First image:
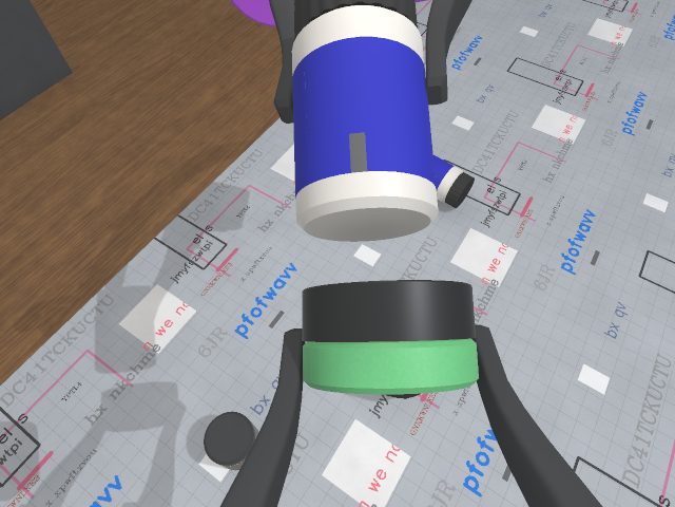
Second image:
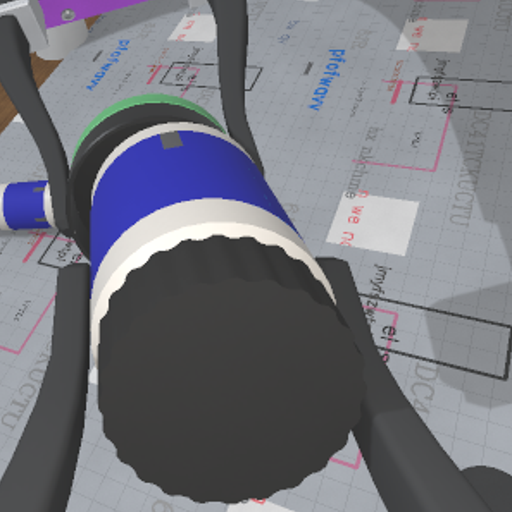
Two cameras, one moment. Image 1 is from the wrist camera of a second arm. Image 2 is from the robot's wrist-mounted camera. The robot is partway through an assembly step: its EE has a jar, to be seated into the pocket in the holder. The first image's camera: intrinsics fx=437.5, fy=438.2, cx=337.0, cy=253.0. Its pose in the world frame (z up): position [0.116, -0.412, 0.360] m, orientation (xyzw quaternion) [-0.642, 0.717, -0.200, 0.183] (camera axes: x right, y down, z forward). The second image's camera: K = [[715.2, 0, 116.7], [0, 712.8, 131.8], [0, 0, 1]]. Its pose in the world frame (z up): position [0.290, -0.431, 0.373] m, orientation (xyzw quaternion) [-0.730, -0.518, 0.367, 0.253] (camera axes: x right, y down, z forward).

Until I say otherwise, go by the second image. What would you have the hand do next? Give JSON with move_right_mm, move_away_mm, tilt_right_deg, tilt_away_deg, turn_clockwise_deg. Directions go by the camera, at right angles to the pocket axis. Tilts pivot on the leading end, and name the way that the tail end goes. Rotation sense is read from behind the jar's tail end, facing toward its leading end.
{"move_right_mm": -4.1, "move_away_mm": 6.9, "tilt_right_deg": -1, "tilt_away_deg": -2, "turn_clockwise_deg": 0}
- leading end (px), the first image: (367, 227)
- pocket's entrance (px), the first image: (385, 289)
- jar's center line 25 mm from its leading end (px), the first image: (361, 137)
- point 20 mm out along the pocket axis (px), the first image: (382, 216)
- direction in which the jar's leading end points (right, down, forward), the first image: [0.04, 0.98, -0.20]
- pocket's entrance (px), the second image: (158, 206)
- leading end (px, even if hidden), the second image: (176, 200)
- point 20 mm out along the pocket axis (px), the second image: (164, 241)
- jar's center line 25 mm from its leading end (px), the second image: (192, 255)
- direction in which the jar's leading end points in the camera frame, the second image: [-0.03, -0.30, 0.95]
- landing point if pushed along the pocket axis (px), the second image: (170, 176)
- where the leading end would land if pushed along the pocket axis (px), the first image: (369, 287)
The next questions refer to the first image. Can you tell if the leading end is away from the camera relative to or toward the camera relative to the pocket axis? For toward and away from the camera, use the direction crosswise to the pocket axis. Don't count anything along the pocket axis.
toward
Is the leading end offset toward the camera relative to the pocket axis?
yes
